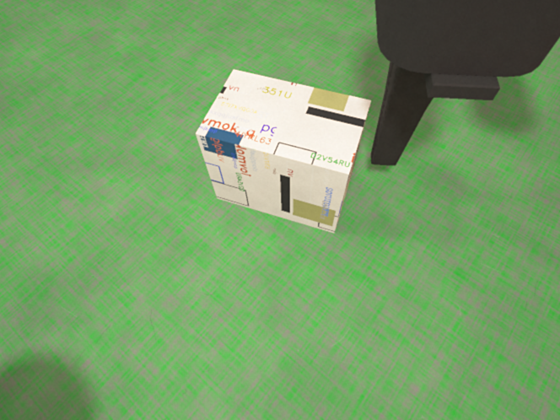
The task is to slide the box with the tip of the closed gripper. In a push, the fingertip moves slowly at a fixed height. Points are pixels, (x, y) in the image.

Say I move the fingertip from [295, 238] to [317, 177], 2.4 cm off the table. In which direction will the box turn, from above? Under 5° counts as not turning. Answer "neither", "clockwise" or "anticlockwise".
anticlockwise
